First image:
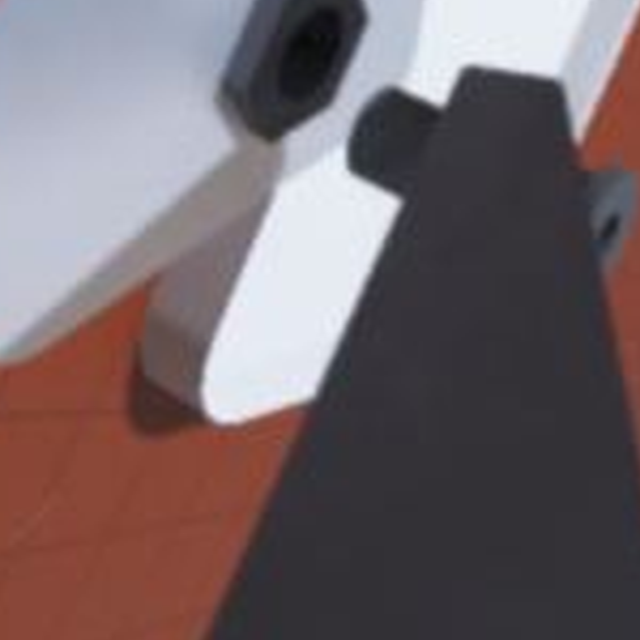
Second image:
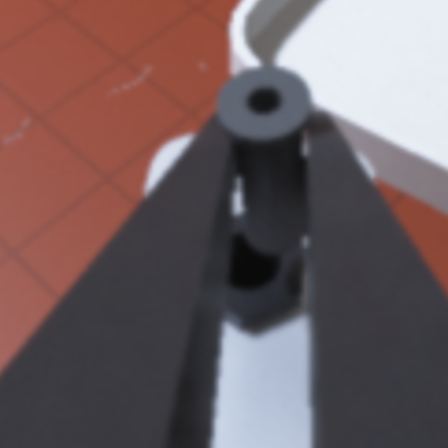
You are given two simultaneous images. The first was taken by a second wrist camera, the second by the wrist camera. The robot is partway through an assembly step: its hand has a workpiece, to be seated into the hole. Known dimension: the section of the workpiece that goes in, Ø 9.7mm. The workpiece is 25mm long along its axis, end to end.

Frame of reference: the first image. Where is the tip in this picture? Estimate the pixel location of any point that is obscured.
[376, 131]
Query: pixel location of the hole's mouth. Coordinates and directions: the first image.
[311, 54]
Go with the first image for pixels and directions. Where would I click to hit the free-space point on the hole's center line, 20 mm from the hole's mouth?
[484, 143]
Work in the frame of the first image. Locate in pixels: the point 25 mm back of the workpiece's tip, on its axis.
[602, 236]
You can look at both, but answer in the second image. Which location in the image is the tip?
[277, 225]
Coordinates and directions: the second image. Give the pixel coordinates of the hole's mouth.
[248, 259]
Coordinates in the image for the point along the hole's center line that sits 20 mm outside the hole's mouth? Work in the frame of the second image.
[246, 167]
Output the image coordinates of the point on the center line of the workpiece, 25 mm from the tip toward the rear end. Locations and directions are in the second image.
[264, 102]
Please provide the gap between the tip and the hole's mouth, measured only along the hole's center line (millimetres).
9 mm
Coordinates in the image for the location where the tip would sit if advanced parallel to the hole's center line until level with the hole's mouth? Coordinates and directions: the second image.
[277, 264]
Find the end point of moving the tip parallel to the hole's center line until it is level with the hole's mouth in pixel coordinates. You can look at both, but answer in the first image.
[303, 94]
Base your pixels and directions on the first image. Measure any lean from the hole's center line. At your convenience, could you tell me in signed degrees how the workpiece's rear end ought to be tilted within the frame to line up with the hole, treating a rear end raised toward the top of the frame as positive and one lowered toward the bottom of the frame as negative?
-2°
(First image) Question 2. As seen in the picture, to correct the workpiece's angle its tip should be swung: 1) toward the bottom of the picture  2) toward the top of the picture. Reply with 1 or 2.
2
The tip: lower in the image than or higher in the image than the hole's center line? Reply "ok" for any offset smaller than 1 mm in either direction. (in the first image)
lower
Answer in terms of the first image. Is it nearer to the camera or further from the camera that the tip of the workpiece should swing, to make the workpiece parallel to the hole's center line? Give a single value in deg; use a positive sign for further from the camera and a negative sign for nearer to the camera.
-3
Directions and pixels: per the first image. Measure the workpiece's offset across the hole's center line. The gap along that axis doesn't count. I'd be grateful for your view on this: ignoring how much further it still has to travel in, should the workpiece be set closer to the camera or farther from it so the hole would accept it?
closer
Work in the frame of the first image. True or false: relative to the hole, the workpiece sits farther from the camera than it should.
True
